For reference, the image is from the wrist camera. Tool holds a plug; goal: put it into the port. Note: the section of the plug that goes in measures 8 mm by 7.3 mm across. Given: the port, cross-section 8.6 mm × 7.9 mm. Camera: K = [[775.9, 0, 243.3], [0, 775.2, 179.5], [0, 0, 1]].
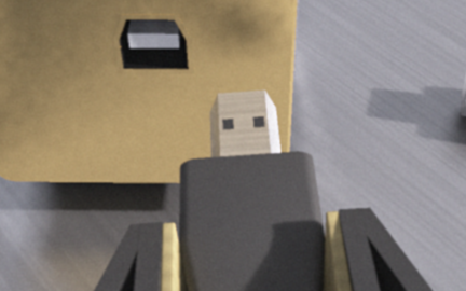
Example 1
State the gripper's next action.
Swing the plug's back end 4 deg to the left, pivoting on its leading end. Roll it 2 deg clockwise, as seen from its back end. Shift the plug 11.9 mm to the left and 1.9 mm toward the viewer. Then guide it straight in.
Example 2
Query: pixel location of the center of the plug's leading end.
(242, 113)
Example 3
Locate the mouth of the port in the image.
(153, 44)
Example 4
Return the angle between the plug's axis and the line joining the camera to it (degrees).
43 deg
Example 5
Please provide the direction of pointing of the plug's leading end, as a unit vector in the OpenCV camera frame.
[-0.05, -0.74, 0.68]
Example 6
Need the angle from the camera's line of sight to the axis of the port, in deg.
38 deg
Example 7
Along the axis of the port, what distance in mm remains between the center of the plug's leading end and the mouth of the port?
9.1 mm
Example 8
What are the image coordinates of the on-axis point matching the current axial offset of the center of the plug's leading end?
(145, 91)
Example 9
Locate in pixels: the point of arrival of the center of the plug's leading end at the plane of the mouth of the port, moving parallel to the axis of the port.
(244, 65)
